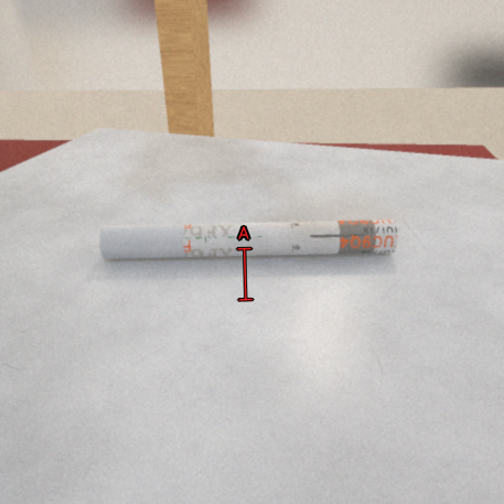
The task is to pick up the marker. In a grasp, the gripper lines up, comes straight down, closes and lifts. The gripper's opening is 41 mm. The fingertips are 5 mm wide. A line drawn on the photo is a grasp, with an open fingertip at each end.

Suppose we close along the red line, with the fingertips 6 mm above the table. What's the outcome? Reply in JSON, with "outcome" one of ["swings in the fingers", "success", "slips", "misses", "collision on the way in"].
{"outcome": "collision on the way in"}
